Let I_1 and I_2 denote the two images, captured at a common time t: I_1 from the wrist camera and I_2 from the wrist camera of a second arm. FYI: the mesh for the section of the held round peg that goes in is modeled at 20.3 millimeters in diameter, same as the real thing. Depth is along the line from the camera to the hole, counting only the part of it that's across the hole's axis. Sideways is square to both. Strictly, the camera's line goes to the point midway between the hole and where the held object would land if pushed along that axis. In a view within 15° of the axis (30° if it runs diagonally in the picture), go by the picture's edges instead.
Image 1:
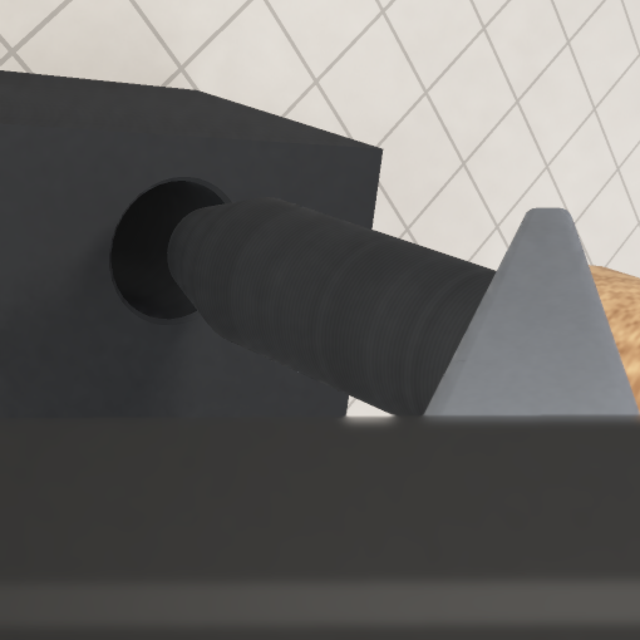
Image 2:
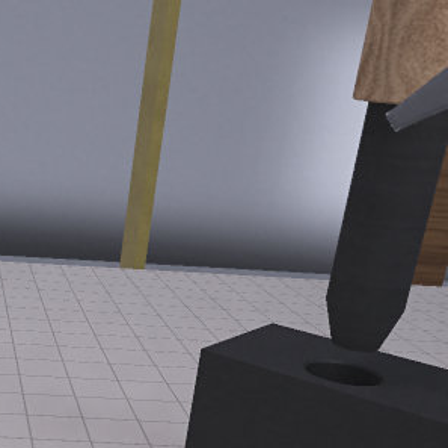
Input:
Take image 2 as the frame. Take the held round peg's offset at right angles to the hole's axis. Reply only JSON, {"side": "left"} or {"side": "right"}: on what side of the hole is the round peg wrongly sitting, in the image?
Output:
{"side": "right"}
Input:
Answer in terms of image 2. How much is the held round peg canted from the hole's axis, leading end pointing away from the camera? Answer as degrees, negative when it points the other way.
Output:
1.8
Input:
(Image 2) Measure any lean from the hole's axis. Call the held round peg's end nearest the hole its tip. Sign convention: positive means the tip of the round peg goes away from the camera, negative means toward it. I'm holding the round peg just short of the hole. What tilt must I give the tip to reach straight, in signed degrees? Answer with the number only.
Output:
-1.8
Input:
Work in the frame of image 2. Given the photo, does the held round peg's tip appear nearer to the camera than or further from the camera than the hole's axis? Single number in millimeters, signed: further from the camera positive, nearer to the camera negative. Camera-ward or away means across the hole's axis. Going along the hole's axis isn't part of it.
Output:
-3.4
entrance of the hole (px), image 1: (179, 252)
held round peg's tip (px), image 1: (207, 251)
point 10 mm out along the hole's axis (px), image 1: (221, 270)
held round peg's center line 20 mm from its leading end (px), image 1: (298, 287)
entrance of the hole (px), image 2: (342, 372)
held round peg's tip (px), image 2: (354, 344)
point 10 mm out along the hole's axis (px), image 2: (350, 339)
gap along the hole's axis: 9.7 mm
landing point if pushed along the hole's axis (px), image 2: (347, 376)
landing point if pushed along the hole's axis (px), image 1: (166, 233)
